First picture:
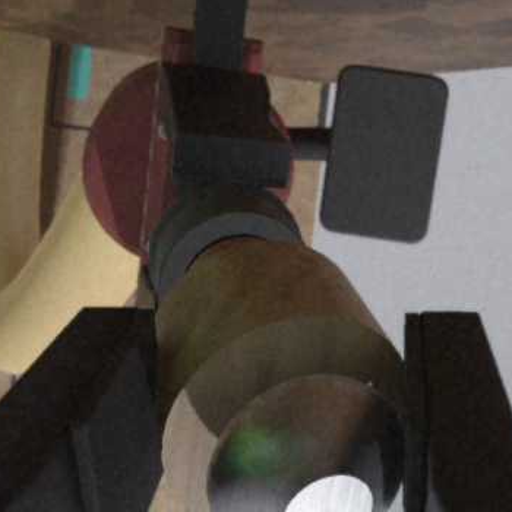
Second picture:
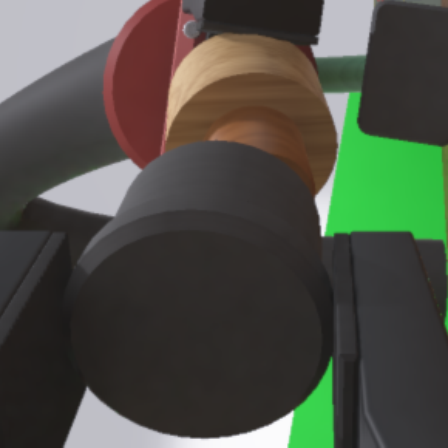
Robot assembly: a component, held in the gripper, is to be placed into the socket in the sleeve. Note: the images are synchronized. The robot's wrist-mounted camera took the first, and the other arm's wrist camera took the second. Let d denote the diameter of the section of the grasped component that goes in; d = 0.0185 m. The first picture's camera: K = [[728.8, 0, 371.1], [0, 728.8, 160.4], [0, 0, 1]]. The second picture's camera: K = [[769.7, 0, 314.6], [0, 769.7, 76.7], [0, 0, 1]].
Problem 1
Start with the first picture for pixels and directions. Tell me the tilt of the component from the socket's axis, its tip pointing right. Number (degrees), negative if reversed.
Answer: -1
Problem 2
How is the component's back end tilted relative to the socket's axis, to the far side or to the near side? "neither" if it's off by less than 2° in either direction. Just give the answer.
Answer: far side
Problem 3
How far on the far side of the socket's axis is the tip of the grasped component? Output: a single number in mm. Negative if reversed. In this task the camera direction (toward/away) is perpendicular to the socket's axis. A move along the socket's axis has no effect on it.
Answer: -5.2
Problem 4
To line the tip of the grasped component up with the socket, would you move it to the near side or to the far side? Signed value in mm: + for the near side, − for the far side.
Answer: -5.2
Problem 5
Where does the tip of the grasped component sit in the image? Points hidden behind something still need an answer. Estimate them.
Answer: (238, 286)
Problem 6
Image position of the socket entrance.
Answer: (239, 287)
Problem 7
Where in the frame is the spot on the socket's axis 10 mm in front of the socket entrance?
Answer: (245, 306)
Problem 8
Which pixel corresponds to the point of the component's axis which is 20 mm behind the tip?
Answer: (264, 352)
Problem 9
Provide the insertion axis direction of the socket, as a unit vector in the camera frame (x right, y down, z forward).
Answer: [-0.29, -0.17, 0.94]
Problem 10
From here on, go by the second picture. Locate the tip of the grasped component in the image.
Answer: (260, 200)
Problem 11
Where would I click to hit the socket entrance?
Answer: (220, 231)
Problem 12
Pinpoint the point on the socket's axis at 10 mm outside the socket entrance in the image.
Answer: (228, 198)
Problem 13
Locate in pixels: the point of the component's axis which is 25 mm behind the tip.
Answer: (249, 128)
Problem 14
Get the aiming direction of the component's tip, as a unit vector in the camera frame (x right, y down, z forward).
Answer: [0.14, 0.40, -0.90]
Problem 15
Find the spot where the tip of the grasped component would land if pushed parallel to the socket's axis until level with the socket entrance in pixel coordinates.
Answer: (254, 244)
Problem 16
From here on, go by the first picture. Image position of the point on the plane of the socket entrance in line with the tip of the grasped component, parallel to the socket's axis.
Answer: (230, 262)
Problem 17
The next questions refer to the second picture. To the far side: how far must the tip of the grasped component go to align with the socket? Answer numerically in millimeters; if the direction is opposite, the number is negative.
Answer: -1.2
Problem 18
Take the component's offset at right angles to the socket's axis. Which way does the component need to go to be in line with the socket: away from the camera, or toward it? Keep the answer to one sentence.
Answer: It needs to go toward the camera.
